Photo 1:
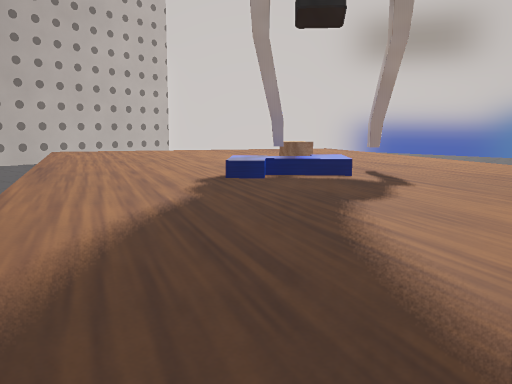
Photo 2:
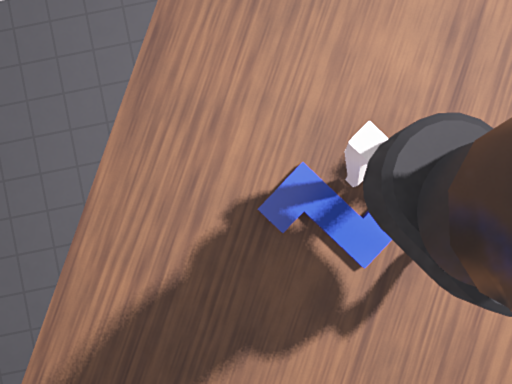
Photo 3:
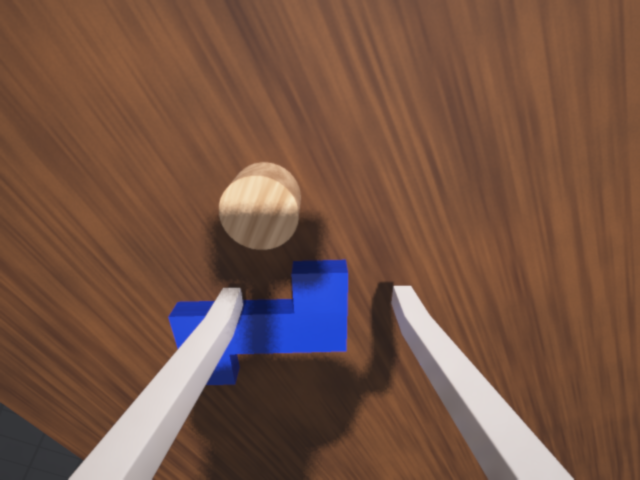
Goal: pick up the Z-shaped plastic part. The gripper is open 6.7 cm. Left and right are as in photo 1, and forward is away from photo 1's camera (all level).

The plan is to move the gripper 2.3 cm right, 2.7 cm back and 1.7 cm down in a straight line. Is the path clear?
No.
